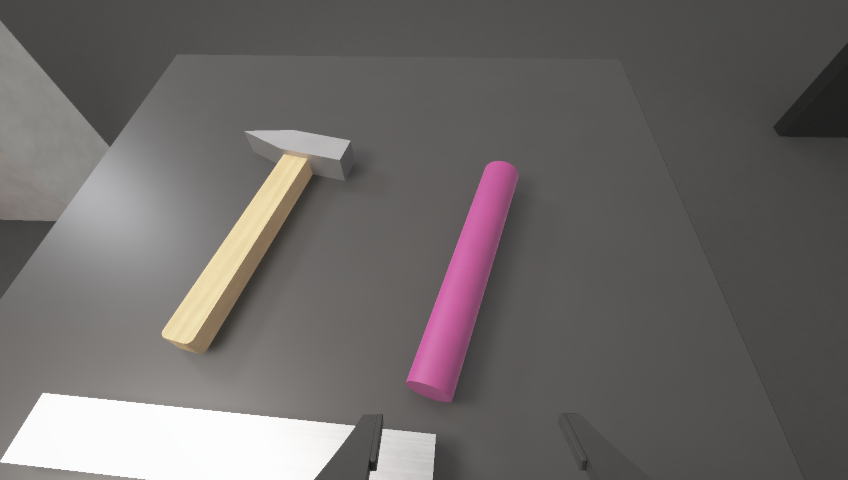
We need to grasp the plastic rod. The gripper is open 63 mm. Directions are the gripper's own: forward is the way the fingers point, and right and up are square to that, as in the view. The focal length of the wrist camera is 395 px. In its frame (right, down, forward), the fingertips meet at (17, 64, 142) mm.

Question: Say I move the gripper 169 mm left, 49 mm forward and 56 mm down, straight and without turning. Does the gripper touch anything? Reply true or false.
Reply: false

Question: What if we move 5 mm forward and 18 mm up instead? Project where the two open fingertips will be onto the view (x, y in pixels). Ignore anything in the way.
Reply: (382, 367) and (557, 366)

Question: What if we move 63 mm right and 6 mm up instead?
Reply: (558, 404) and (736, 403)
